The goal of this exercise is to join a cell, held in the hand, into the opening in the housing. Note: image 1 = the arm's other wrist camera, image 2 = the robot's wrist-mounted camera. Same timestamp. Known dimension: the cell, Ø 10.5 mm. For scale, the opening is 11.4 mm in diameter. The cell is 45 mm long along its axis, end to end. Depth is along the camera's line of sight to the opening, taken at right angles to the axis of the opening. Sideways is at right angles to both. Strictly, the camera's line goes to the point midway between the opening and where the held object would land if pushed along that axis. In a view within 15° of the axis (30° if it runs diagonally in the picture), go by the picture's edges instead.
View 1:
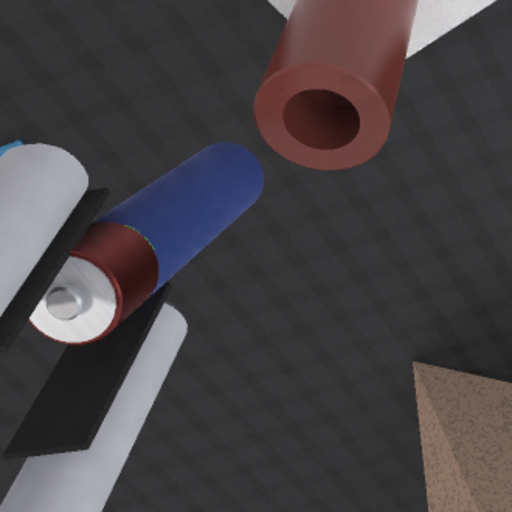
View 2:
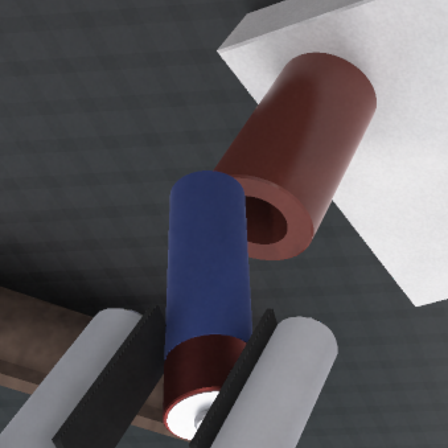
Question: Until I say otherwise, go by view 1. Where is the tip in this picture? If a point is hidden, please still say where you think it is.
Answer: (228, 176)

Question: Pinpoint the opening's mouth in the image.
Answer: (321, 119)

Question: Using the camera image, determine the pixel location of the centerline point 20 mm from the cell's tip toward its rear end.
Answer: (169, 222)

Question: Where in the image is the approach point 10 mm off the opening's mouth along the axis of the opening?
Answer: (308, 161)

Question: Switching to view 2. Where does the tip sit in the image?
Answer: (208, 195)

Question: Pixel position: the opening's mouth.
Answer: (254, 220)

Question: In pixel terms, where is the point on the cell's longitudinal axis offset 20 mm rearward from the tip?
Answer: (209, 282)

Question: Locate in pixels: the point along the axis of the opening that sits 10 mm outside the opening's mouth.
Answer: (231, 259)

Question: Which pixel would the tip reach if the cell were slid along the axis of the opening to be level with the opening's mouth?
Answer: (229, 162)

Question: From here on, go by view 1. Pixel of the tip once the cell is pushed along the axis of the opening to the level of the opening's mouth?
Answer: (243, 141)

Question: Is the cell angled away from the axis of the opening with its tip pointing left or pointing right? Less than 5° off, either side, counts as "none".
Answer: right

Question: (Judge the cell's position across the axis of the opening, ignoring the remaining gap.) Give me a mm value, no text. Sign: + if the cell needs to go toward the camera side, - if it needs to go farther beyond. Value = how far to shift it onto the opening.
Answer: 8.5

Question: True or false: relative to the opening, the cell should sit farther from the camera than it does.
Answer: False

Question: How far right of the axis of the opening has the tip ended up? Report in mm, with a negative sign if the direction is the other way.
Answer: -9.6

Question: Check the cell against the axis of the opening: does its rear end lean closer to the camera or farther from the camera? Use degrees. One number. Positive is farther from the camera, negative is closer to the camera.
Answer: -19

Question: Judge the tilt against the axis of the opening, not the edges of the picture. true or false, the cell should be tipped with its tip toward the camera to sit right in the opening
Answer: true

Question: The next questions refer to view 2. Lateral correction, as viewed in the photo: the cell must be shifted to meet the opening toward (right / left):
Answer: Right

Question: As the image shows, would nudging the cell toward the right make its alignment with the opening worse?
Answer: No

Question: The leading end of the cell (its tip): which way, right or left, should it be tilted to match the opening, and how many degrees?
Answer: Right, 19°

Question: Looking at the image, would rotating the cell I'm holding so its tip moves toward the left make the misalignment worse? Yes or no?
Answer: Yes
